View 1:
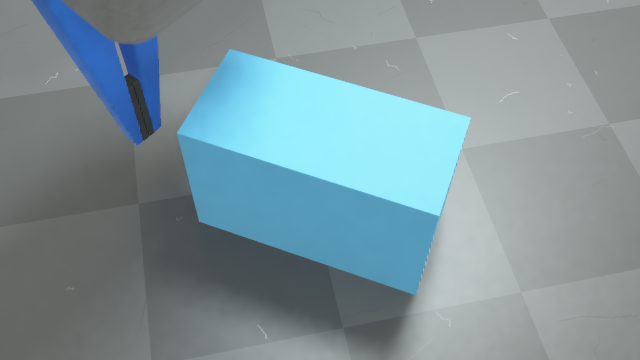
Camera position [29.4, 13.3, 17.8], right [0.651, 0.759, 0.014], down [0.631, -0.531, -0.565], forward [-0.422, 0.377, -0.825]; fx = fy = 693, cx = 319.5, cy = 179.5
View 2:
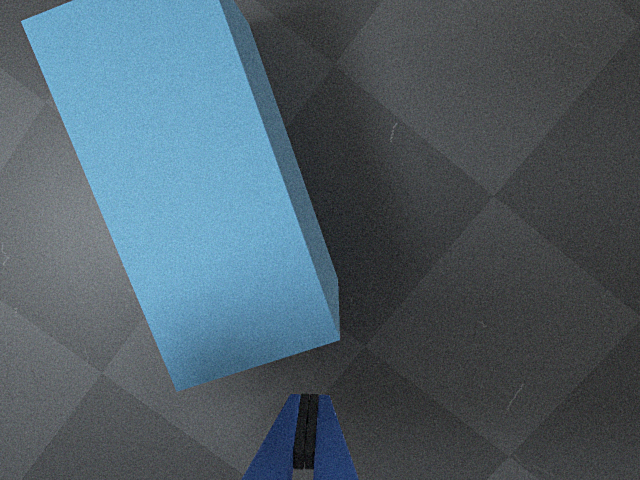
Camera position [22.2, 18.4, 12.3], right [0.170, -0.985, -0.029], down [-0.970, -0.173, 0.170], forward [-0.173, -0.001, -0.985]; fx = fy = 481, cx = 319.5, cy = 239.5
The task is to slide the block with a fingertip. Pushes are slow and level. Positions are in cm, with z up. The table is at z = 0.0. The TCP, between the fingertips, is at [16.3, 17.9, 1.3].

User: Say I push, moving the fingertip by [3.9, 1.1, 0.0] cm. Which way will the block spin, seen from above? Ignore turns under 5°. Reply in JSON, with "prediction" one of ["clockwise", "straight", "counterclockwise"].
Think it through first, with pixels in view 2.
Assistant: The push goes from [309, 401] to [292, 241].
In view 2, it goes mostly up.
The center of mass is at [217, 181]. Projected to the push's height, it's at [226, 179].
The push's line passes right of the center of mass.
Pushing up, right of the center of mass, turns it counterclockwise.
Answer: {"prediction": "counterclockwise"}

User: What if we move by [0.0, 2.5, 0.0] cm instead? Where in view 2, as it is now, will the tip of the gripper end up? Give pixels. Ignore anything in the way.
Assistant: [210, 384]

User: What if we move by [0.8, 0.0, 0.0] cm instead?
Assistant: [316, 372]

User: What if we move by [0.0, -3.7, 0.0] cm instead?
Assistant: [456, 426]
